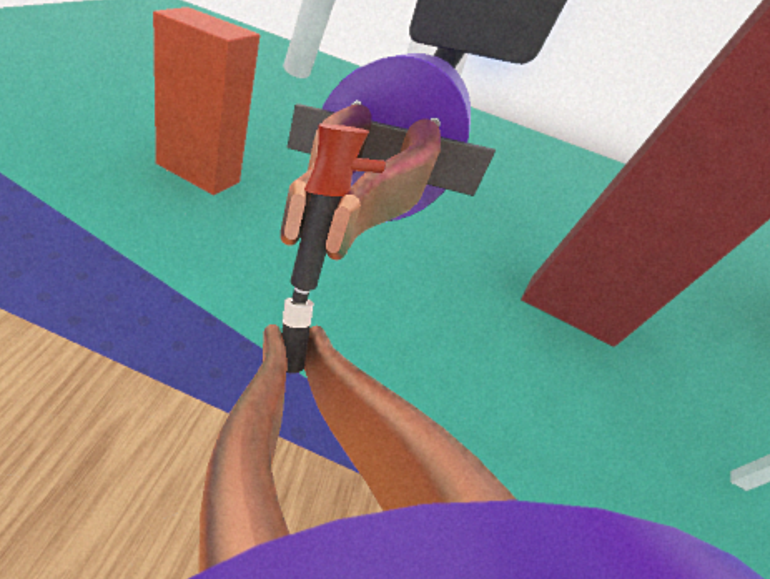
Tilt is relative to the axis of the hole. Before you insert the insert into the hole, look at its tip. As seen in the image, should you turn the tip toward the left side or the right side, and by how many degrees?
The right side, 7 degrees
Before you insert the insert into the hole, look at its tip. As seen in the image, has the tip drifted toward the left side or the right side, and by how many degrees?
The left side, 7 degrees
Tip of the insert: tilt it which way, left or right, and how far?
7° to the right
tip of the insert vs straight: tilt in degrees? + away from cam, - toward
+10°
